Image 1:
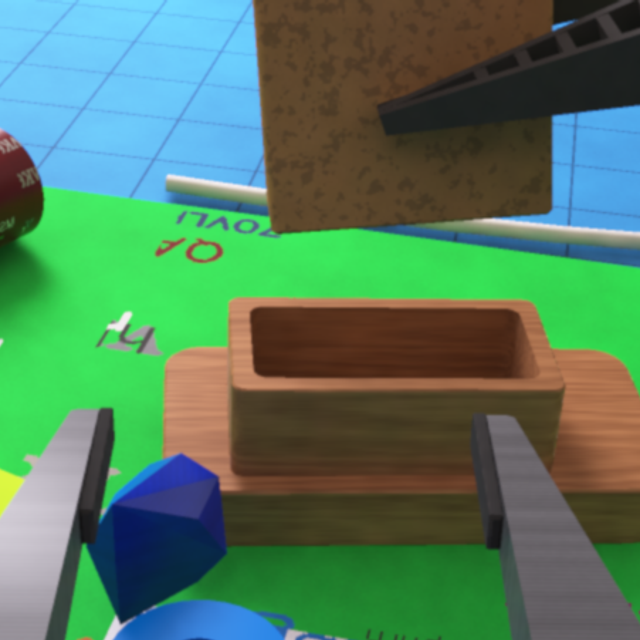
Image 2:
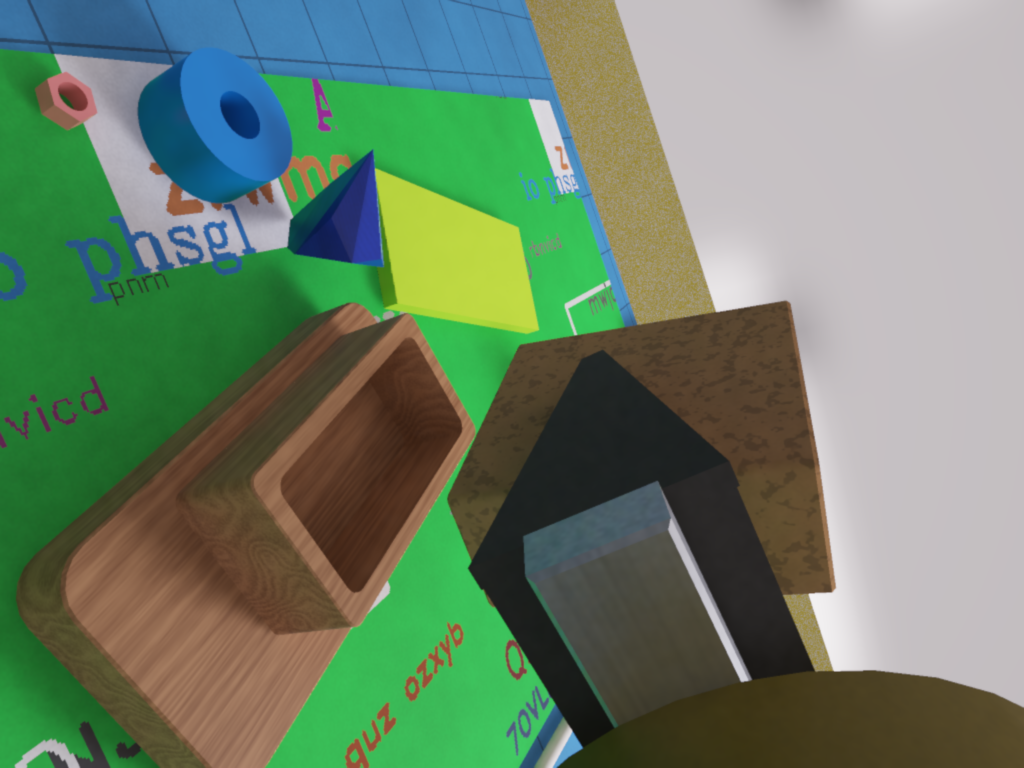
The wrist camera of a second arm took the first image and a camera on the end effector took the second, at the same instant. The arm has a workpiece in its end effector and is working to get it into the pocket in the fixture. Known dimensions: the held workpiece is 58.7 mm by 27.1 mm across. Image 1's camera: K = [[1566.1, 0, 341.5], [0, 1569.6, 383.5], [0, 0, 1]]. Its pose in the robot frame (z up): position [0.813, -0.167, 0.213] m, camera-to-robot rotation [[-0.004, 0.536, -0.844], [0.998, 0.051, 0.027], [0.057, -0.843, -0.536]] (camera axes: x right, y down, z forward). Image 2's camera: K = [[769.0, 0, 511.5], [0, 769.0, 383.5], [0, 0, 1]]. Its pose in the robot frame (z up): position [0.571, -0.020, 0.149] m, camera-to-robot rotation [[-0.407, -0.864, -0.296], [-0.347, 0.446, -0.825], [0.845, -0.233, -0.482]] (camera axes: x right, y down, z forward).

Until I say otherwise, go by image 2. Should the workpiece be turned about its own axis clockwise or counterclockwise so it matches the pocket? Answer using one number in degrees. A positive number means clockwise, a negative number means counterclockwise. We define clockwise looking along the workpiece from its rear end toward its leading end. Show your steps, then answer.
Across its leading end, its midline runs from [487, 410] to [522, 508]
Matched to the pocket, that would run from [487, 410] to [522, 508]
So it's rolled about 0°
=> 0
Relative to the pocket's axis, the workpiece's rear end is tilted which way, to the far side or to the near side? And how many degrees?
far side, 10°
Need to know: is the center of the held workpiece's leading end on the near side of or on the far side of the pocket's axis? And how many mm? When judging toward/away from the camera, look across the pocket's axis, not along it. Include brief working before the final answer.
Image 2: leading end at [505, 461], pocket at [386, 451]
Image 1: leading end at [405, 206], pocket at [391, 341]
Let g be the gap along the axis, d the offset away from image 2's camera, and s the offset downward in image 2
s ≈ 8.1 mm
In image 2 it looks 23.7 mm out along the axis: 0.78 g + 0.63 d - 0.02 s = 23.7
In image 1 it looks 0.5 mm across the axis (right is positive): -0.94 d + 0.35 s = 0.5
Solving: g = 28.6 mm, d = 2.5 mm
=> far side, 2.5 mm
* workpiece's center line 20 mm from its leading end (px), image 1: [402, 114]
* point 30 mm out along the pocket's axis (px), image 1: [402, 218]
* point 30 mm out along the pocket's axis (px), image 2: [496, 423]
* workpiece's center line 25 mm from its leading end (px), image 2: [621, 448]
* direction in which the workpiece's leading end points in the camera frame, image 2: [-0.93, 0.14, 0.34]
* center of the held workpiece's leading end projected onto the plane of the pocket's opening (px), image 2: [400, 484]
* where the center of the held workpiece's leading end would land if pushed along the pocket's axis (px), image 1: [395, 322]
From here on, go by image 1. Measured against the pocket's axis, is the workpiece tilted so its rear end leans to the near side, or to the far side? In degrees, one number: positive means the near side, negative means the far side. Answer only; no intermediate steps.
-9
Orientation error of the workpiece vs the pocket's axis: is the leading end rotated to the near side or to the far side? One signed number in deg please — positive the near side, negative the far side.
9
